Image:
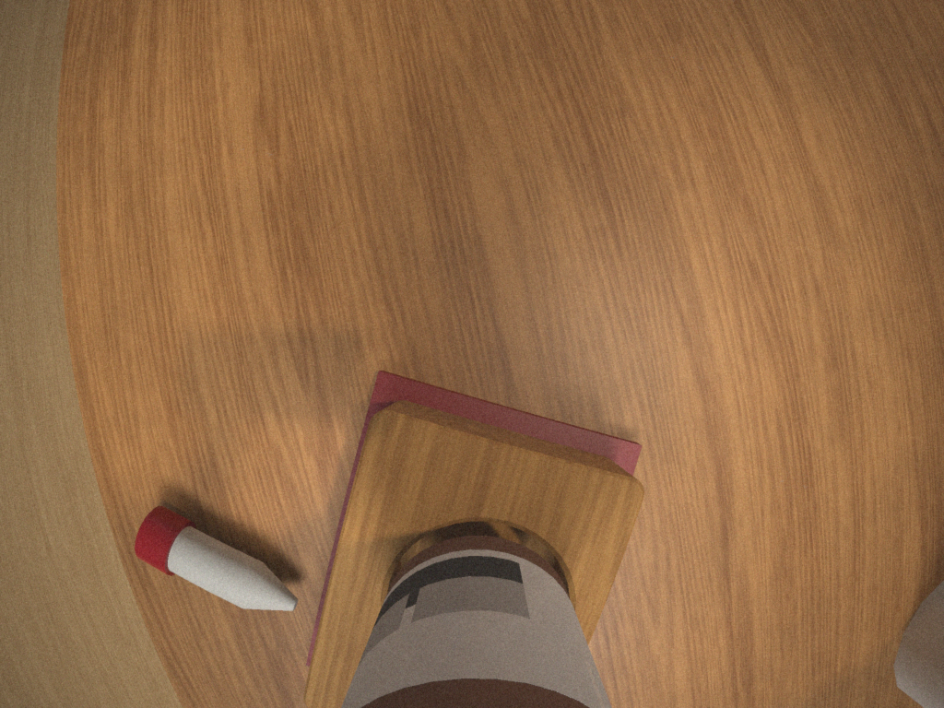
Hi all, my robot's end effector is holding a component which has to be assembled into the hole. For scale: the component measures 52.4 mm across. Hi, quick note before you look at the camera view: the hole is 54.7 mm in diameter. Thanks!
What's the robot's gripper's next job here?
It's lined up and straight, so slide it straight in.
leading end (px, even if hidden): (477, 618)
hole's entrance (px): (478, 608)
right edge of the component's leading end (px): (563, 615)
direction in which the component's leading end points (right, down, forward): [0.01, 0.01, 1.00]
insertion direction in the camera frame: [0.00, 0.01, 1.00]
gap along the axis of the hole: 8 mm
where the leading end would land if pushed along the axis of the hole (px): (477, 606)
